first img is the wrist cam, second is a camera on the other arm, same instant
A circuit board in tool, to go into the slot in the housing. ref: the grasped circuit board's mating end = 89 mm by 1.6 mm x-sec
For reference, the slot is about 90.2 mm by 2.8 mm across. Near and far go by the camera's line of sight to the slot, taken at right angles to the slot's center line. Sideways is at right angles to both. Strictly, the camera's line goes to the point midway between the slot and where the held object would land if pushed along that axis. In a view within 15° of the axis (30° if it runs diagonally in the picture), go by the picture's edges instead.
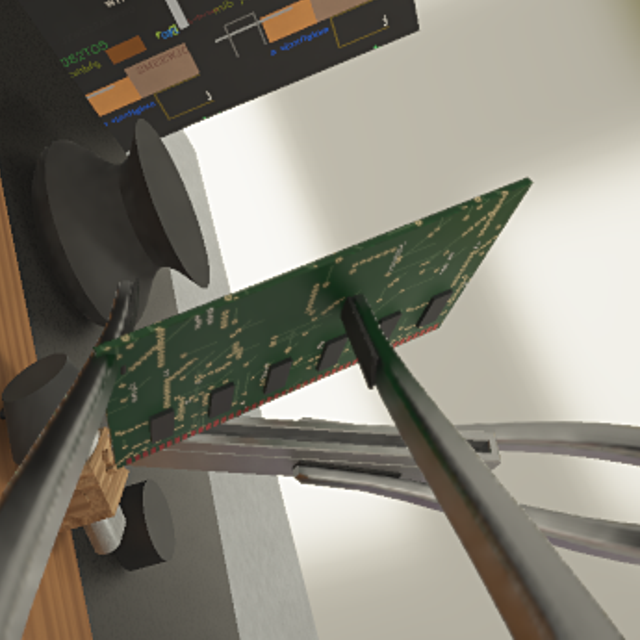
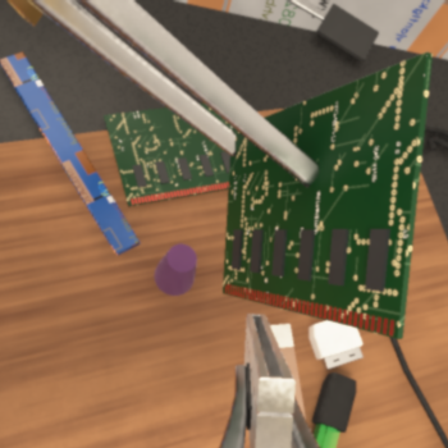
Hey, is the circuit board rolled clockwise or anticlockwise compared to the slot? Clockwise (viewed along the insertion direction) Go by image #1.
Anticlockwise
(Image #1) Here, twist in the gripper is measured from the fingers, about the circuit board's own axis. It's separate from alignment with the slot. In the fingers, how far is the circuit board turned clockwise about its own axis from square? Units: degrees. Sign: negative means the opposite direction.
-27
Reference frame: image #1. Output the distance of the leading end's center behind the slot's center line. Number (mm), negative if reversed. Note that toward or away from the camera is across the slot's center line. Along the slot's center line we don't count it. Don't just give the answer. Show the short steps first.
Image #1: leading end at (286, 391), slot at (301, 434)
Image #2: leading end at (288, 310), slot at (263, 336)
Let g be the gap along the axis, d the offset away from image #1's camera, and s the offset to the right in image #1
s ≈ -6.9 mm
In image #1 it looks 7.3 mm out along the axis: 0.36 g + 0.93 d + 0.05 s = 7.3
In image #2 it looks 8.3 mm out along the axis: 0.98 g - 0.06 d - 0.17 s = 8.3
Solving: g = 7.6 mm, d = 5.3 mm
So: 5.3
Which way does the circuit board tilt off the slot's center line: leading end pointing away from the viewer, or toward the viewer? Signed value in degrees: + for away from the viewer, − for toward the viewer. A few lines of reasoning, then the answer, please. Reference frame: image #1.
Leading end at (286, 391)
50 mm back along its center line: (320, 288)
If it were straight, that would be at (320, 290)
The difference has a component of 2.0 px away from the viewer
At about 4.52 px/mm, that's 2.0 / 4.52 = 0.4 mm
Its back end leans asin(0.4 / 50) = 0° that way
So: 0
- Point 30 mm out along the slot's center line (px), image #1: (322, 386)
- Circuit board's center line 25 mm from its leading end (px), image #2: (295, 227)
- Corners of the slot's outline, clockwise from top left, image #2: (253, 315), (260, 315), (282, 374), (269, 374)
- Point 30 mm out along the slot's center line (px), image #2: (269, 233)
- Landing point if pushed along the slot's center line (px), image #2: (287, 334)
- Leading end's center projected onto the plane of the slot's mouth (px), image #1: (282, 403)
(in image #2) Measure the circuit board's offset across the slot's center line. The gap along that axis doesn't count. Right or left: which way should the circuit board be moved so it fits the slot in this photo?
left
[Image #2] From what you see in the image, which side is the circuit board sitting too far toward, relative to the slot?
The right
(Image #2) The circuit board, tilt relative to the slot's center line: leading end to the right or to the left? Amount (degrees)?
1 deg left
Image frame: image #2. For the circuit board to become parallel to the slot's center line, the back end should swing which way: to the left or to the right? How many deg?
1 deg left
